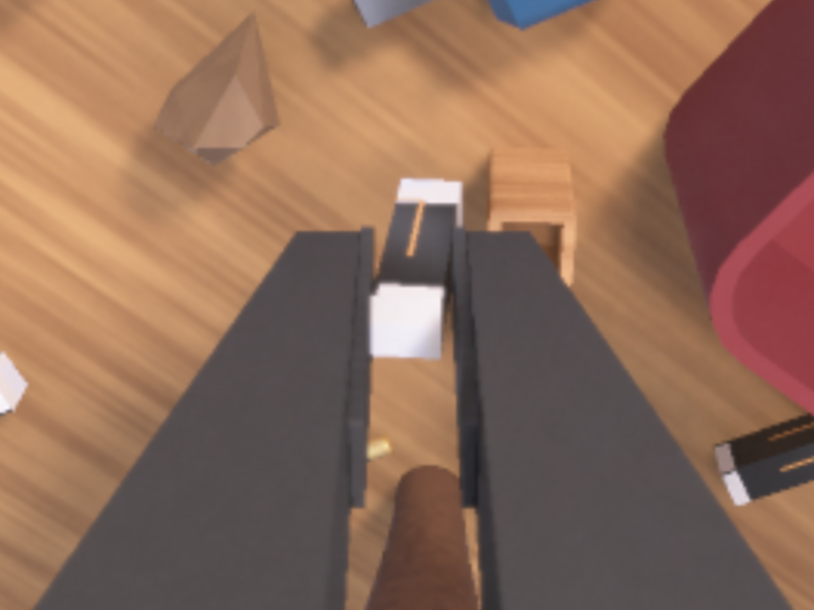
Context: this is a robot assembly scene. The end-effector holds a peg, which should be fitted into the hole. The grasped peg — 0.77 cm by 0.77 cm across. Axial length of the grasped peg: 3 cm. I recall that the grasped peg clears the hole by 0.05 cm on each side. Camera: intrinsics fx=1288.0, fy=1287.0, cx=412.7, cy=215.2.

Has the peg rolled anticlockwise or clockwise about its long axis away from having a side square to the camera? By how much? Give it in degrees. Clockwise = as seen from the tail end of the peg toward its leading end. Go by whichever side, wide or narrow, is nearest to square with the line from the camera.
10° anticlockwise
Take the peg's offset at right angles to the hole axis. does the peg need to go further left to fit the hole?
no
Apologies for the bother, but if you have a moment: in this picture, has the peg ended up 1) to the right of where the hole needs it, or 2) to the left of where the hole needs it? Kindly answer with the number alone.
2
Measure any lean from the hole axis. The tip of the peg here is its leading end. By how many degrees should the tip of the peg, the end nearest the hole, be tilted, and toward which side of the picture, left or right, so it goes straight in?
3° to the left
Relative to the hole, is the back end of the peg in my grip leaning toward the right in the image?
No
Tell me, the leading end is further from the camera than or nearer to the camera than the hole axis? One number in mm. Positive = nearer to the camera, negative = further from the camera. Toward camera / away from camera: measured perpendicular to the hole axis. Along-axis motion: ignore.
+13.1
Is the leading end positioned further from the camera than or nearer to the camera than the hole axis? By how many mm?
13.1 mm nearer
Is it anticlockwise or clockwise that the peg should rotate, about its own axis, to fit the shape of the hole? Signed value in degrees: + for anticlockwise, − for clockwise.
0
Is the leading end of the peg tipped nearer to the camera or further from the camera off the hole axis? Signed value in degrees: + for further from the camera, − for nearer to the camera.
+1
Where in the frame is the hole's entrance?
[531, 249]
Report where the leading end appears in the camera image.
[431, 206]
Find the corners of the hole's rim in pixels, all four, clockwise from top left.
[501, 221], [563, 222], [560, 276], [499, 274]
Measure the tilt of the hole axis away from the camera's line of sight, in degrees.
29
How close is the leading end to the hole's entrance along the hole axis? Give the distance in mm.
12.2 mm
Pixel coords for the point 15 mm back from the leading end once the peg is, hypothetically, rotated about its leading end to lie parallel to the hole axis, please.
[426, 264]
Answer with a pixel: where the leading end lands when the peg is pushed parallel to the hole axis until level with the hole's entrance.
[434, 166]
